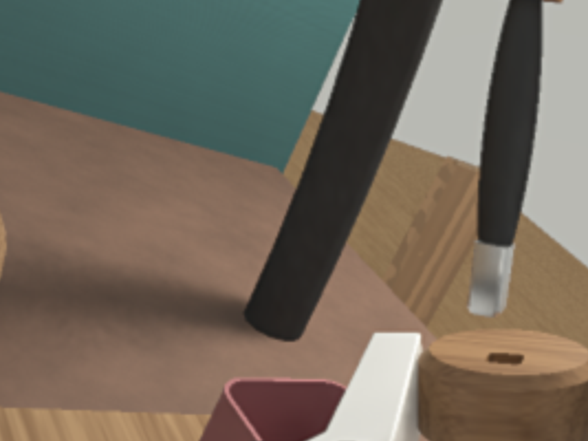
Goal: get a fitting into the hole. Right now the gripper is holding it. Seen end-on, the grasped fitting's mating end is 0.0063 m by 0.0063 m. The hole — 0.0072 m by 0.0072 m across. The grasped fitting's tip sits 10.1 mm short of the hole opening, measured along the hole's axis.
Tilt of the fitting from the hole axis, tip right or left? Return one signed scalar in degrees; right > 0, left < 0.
-5
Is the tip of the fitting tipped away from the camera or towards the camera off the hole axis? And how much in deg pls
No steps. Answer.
0°
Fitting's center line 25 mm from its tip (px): (503, 176)
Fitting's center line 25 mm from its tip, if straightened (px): (490, 175)
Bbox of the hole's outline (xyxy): [483, 351, 525, 365]
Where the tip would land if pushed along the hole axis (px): (484, 364)
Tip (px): (485, 312)
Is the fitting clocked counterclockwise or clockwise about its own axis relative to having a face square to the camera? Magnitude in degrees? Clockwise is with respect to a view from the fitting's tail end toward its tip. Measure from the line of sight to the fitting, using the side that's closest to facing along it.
Can't tell exactly from this view: somewhere between 41° clockwise and 10° clockwise. I'd look again from closer, or from another side.
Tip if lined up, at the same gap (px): (507, 307)
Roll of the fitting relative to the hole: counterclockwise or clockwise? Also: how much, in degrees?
Unclear from this view: somewhere between 10° clockwise and 21° counterclockwise. A closer look or another angle would help.
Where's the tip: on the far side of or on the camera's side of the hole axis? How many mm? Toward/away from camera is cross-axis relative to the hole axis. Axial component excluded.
4.7 mm to the camera's side
